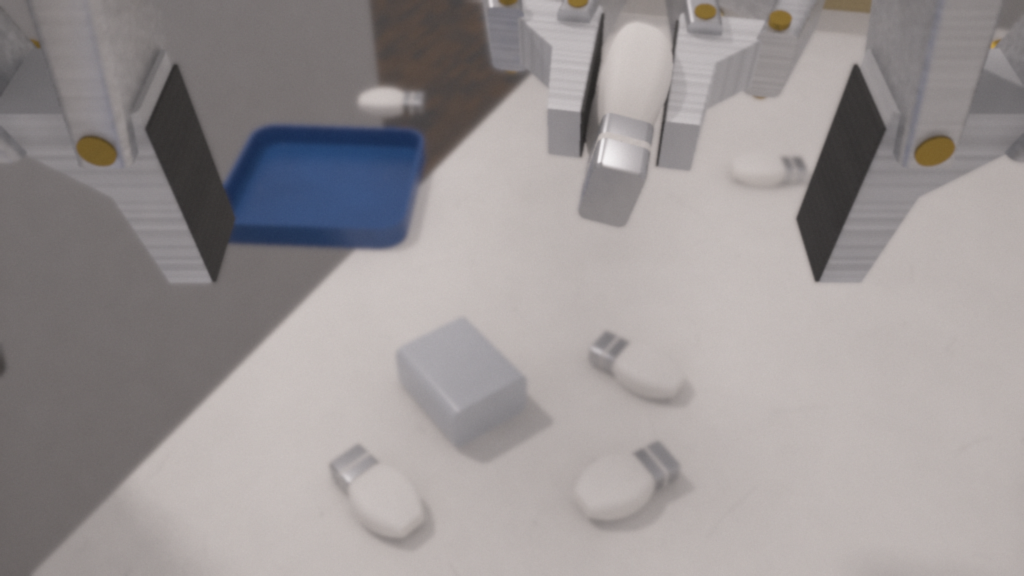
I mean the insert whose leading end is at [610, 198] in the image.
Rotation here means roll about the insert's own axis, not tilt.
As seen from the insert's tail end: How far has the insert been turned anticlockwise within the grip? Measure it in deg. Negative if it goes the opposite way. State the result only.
11
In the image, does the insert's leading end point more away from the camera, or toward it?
Toward
